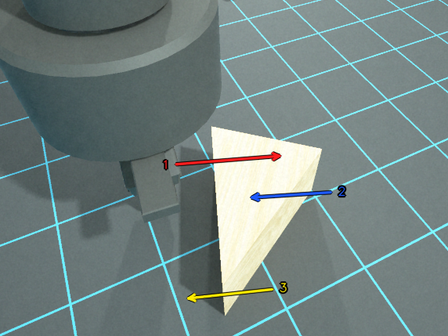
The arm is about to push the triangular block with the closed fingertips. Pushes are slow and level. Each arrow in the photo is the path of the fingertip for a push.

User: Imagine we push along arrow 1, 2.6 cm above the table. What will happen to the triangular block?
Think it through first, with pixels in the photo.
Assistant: The push goes from (176, 164) to (279, 155).
In the photo, it goes mostly right.
The center of mass is at (252, 198). Projected to the push's height, it's at (252, 193).
The push's line passes above the center of mass.
Pushing right, above the center of mass, turns it clockwise.
Answer: It slides, and turns clockwise by about 55° (seen from above).
